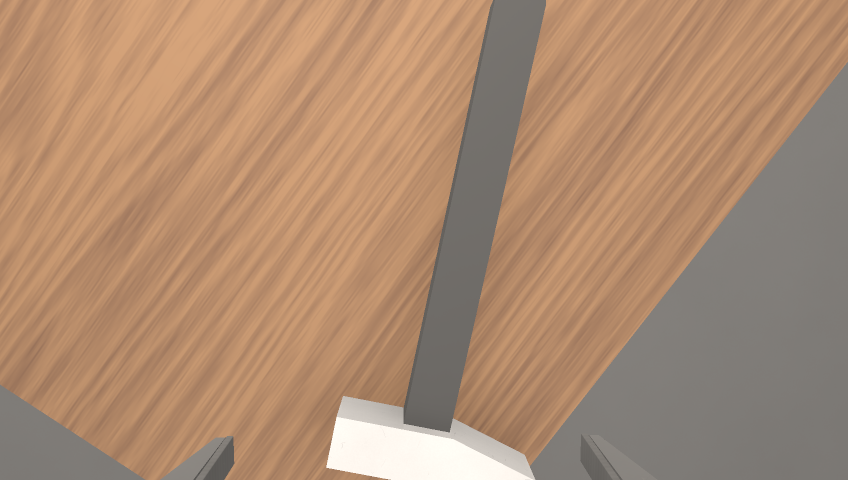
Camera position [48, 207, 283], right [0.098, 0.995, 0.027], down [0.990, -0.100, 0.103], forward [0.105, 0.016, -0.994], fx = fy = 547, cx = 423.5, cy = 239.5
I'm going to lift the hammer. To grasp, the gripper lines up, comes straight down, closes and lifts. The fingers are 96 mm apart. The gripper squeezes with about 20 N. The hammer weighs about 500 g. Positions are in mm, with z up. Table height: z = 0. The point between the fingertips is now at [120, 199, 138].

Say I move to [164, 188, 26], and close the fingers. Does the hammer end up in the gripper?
No

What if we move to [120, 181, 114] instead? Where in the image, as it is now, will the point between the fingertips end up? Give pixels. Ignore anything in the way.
[352, 418]
